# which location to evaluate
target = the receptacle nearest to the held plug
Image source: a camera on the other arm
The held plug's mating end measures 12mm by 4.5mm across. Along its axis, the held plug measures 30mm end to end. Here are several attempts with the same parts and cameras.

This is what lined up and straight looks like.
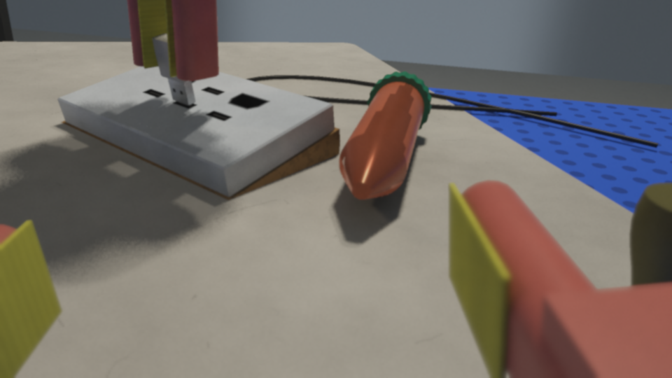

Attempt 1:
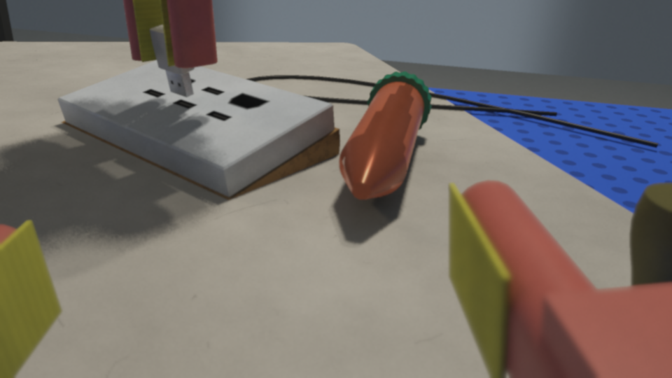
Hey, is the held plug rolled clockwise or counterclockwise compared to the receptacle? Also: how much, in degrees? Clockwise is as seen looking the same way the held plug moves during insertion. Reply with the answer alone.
0.0°
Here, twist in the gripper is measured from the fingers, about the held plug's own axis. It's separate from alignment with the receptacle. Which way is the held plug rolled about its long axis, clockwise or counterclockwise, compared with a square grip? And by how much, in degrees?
0.0°
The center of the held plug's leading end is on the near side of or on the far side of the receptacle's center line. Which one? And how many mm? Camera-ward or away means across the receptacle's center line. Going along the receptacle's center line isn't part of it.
0.1 mm to the far side
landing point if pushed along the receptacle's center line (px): (184, 103)
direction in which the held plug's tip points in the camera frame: [0.06, 0.83, 0.56]

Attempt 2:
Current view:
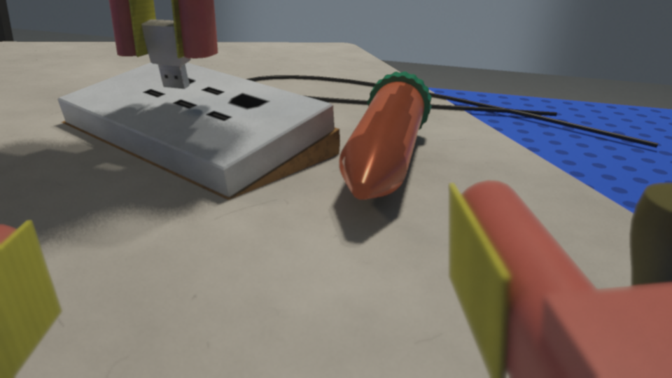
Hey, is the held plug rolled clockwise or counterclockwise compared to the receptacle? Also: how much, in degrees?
18.6° counterclockwise
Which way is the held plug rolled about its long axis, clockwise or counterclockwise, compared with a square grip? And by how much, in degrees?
9.1° clockwise
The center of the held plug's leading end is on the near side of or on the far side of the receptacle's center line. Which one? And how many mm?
4.1 mm to the far side
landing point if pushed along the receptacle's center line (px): (179, 101)
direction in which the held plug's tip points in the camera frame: [0.05, 0.83, 0.55]

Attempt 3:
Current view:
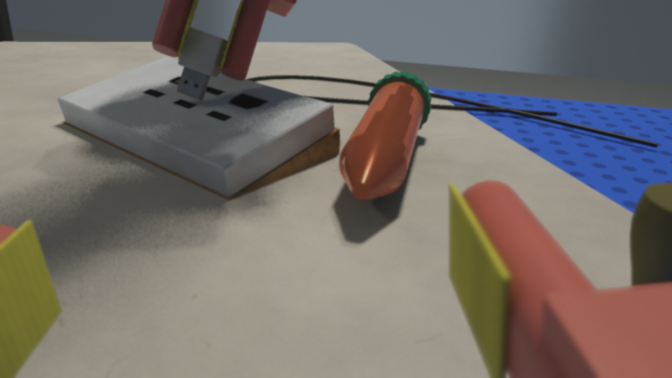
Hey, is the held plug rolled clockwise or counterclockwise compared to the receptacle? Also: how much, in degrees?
23.4° counterclockwise
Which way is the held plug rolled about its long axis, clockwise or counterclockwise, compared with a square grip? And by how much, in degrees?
24.4° clockwise
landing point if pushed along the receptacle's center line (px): (191, 103)
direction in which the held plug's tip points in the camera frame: [-0.33, 0.93, 0.13]
